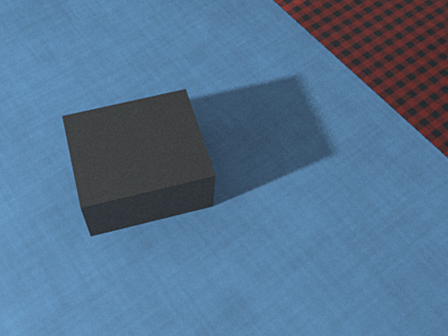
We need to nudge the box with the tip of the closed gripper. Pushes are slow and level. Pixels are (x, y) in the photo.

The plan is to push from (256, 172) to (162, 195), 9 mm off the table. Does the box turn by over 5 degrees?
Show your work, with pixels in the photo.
In the photo, it goes mostly left.
The center of mass is at (138, 161). Projected to the push's height, it's at (140, 172).
The push's line passes below the center of mass.
Pushing left, below the center of mass, turns it clockwise.
Answer: Yes.
